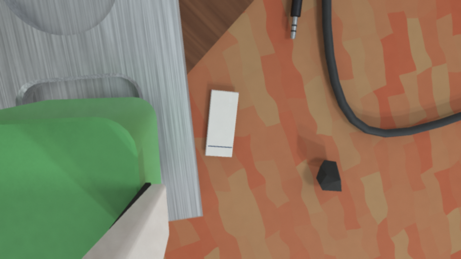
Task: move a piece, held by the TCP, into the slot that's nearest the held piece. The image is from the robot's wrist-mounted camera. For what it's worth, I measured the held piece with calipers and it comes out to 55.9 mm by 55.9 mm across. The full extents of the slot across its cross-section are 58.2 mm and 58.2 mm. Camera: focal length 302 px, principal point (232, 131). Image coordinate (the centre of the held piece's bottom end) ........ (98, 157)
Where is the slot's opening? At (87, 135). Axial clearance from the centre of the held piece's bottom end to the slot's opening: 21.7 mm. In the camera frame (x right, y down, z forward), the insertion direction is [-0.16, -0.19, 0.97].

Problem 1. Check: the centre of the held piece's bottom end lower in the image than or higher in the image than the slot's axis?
Lower
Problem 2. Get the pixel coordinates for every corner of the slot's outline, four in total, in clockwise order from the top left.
(15, 85), (135, 74), (151, 179), (40, 194)
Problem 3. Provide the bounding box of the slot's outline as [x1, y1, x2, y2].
[15, 74, 151, 194]
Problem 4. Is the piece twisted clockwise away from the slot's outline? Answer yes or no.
Yes
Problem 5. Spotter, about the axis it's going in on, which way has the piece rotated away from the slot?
Clockwise
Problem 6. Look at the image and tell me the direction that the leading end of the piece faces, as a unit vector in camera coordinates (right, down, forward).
[-0.16, -0.19, 0.97]
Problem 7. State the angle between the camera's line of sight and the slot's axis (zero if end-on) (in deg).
19.9°
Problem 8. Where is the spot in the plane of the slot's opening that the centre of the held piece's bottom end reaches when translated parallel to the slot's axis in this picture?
(109, 146)
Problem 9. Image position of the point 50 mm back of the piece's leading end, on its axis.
(55, 201)
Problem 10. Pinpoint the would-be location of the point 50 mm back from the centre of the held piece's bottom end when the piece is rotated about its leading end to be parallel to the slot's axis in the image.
(55, 201)
